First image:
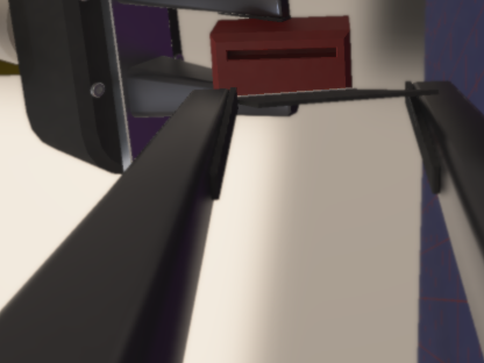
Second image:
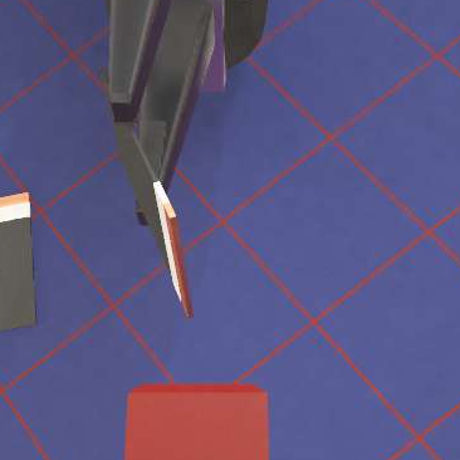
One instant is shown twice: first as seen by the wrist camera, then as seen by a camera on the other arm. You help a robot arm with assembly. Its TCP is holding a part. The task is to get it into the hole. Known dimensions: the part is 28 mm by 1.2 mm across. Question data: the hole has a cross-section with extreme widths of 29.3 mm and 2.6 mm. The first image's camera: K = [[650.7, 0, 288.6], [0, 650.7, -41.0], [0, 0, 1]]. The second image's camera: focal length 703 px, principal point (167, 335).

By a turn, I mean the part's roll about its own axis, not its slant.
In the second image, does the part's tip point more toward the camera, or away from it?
toward
